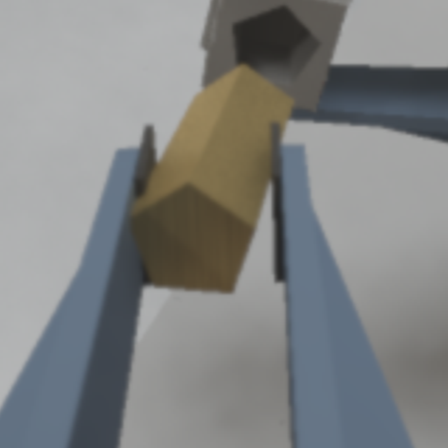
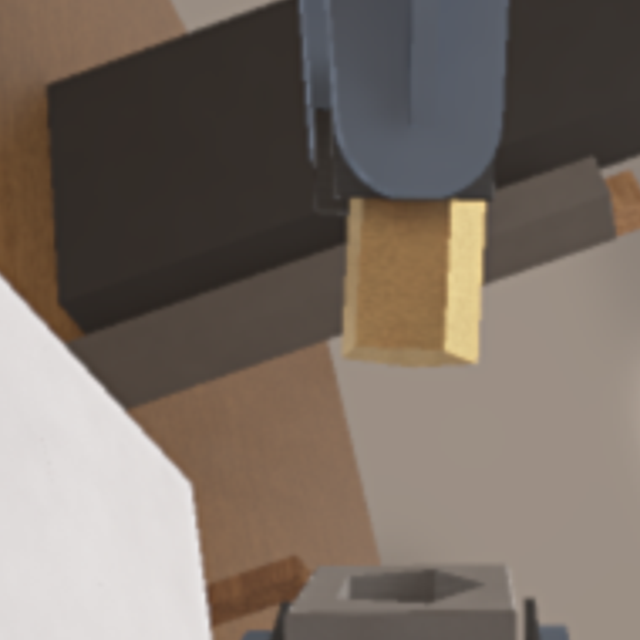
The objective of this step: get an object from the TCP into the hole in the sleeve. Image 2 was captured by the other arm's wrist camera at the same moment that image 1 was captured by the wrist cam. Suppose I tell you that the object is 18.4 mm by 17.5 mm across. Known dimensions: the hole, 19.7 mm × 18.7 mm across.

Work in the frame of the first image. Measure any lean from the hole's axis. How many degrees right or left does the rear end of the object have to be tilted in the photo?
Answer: 8° right.

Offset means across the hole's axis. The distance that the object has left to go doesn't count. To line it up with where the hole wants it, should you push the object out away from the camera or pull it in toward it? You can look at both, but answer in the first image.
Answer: Push out

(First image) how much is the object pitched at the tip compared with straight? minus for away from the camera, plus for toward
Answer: -5°

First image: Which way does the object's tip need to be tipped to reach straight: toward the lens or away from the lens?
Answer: Toward the lens, by 5°.

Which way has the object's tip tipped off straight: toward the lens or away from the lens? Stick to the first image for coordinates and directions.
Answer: Away from the lens, by 5°.

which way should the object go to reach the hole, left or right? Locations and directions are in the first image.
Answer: right

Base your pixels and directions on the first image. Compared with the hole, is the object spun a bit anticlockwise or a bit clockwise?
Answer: anticlockwise

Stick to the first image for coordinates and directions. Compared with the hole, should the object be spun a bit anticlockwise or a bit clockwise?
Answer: clockwise

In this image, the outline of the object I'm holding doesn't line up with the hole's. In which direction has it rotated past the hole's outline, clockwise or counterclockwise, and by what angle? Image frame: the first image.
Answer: Counterclockwise, 15°.
